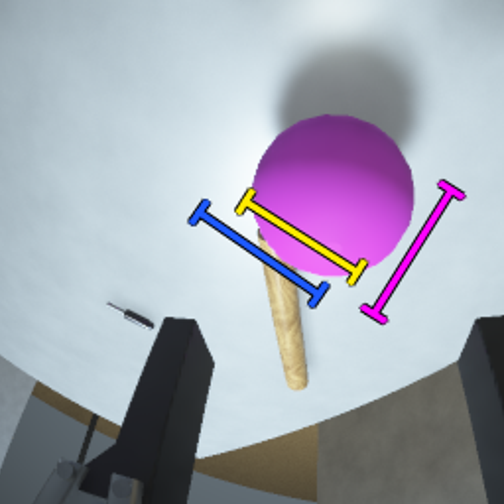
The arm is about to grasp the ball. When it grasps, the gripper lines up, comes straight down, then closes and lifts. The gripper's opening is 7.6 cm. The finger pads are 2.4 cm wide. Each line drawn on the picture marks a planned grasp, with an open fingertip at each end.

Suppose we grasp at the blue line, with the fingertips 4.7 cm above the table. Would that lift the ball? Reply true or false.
false
